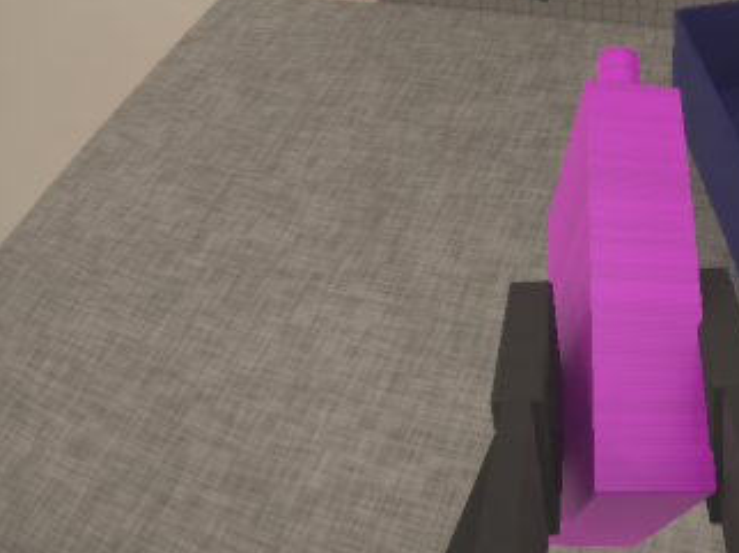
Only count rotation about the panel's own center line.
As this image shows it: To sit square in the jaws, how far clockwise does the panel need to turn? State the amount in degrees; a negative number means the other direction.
-13.3
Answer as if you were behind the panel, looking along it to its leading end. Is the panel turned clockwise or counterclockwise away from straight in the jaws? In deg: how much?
clockwise, 13.3°
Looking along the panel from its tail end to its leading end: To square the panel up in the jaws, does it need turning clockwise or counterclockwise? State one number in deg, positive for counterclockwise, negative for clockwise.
13.3
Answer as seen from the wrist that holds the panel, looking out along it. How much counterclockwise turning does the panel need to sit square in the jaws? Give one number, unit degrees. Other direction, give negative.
13.3
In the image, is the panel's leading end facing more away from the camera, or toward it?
away
